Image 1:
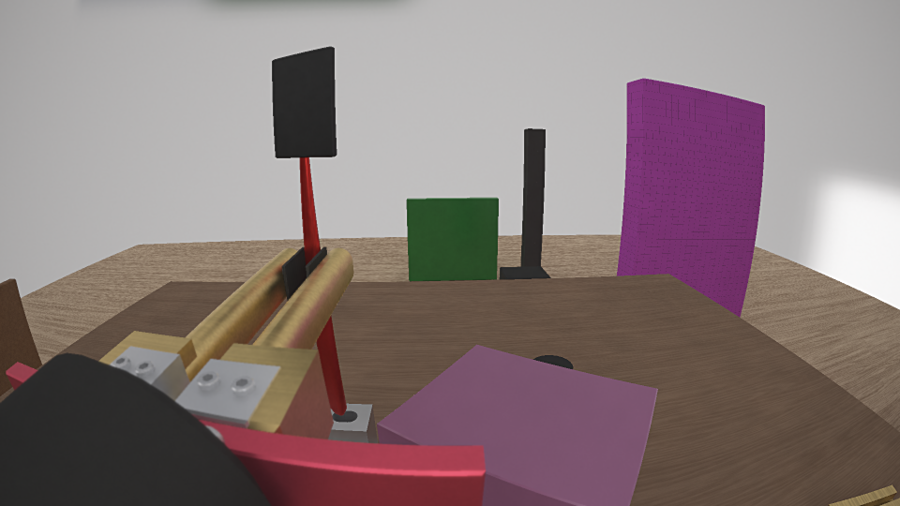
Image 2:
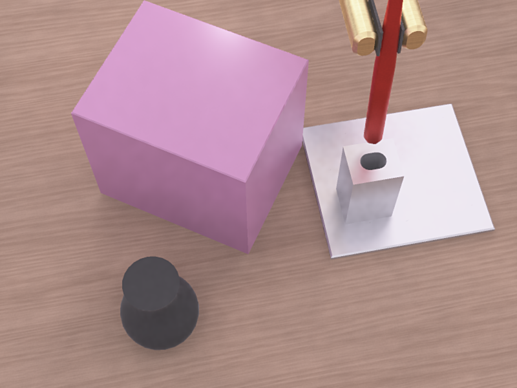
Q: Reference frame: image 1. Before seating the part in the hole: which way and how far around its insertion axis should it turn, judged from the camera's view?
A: counterclockwise 24°
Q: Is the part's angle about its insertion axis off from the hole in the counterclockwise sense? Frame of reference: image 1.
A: No.
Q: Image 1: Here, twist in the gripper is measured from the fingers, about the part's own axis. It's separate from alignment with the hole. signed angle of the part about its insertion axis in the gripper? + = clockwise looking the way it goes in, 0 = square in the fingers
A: +22°
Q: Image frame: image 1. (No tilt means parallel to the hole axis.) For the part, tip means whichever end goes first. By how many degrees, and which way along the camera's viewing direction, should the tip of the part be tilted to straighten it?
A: 4° toward the camera
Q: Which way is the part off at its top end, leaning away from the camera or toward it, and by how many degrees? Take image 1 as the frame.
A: Toward the camera, 4°
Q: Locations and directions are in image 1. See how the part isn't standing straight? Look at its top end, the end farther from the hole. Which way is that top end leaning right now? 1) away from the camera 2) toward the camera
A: 2
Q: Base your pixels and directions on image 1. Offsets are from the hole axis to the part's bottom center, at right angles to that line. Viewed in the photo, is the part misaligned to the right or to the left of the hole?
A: Left
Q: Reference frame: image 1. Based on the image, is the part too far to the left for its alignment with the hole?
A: Yes
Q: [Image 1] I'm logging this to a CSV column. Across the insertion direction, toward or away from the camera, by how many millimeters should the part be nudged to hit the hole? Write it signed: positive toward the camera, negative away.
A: -6.7
